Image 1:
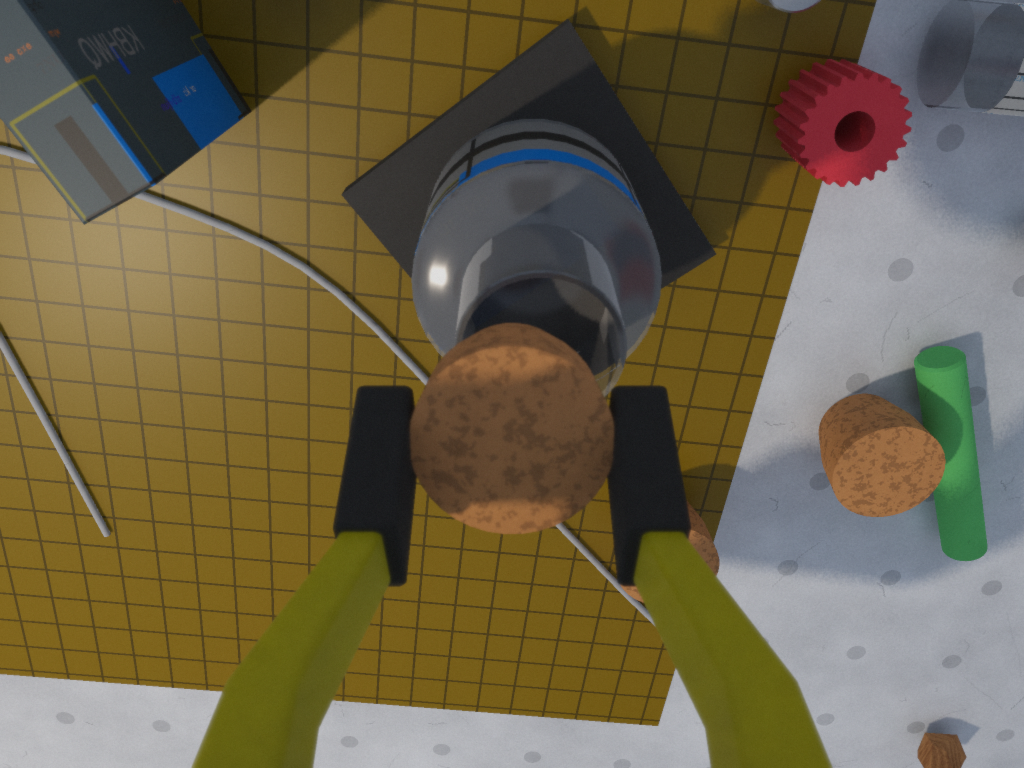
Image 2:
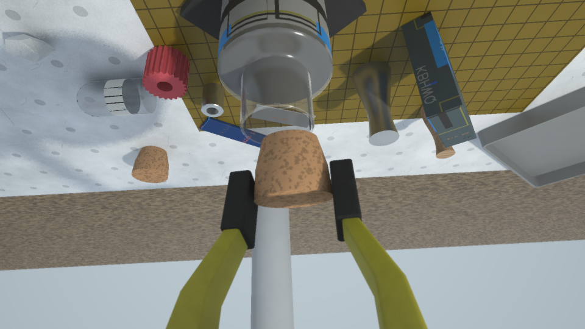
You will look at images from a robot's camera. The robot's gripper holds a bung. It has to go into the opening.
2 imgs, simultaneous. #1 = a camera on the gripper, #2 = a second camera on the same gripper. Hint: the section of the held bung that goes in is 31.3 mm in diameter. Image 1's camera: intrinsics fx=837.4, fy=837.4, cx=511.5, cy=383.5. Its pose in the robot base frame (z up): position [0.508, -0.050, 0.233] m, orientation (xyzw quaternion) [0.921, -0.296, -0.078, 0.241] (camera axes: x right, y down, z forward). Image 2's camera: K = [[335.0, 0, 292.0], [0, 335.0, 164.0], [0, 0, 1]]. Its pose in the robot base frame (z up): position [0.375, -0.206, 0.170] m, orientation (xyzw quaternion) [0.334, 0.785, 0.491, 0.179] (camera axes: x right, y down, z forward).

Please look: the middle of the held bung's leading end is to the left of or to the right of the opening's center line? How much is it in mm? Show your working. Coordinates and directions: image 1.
Leading end at [511, 385], opening at [540, 351]
Gap along the axis ≈ 9.4 mm
Pushed straight in, it lands at [511, 362]
Its miss has a component of 29.2 px to the left
Scale that way ≈ 5.02 px/mm
Offset = 29.2 / 5.02 = 5.8 mm
So: left, 5.8 mm
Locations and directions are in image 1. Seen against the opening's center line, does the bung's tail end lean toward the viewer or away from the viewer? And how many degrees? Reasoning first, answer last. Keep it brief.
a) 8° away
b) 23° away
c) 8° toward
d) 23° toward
If it were straight, the bung would be seen about 29° from end-on
It's seen about 21° from end-on
Its tail end leans 29 - 21 = 8° toward the viewer, so its leading end points away from the viewer
So: c
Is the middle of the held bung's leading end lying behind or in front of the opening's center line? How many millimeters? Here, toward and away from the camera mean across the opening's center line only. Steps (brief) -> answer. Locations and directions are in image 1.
Image 1: leading end at [511, 385], opening at [540, 351]
Image 2: leading end at [289, 141], opening at [277, 127]
Let g be the gap along the axis, d the offset away from image 1's camera, and s the offset to the right in image 1
s ≈ -5.8 mm
In image 1 it looks 6.0 mm out along the axis: 0.46 g + 0.89 d + 0.03 s = 6.0
In image 2 it looks 6.1 mm out along the axis: 0.84 g - 0.54 d + 0.12 s = 6.1
Solving: g = 9.4 mm, d = 2.1 mm
So: behind, 2.1 mm
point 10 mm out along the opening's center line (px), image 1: [542, 376]
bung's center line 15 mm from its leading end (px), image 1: [511, 416]
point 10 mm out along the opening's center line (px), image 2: [278, 146]
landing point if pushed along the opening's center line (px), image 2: [288, 123]
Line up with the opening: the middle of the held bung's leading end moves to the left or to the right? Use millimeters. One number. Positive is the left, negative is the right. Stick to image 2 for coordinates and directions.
+5.3
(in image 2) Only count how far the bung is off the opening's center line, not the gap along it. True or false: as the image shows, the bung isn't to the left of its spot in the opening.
True
